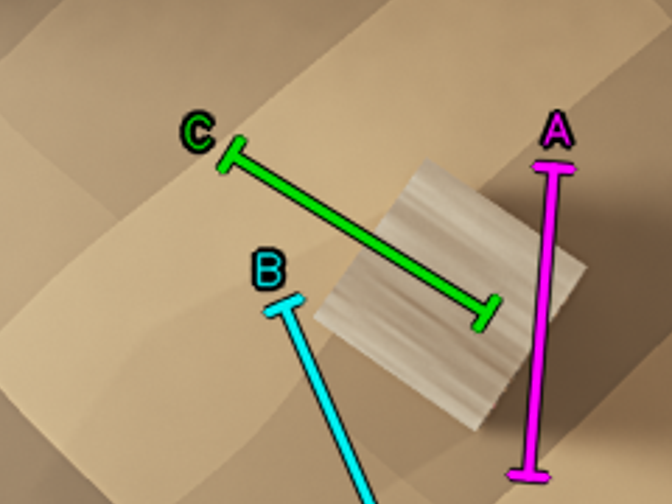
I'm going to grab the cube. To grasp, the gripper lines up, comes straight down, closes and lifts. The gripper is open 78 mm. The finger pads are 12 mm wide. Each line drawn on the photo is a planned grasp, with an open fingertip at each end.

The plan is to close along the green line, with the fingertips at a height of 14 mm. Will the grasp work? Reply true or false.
false
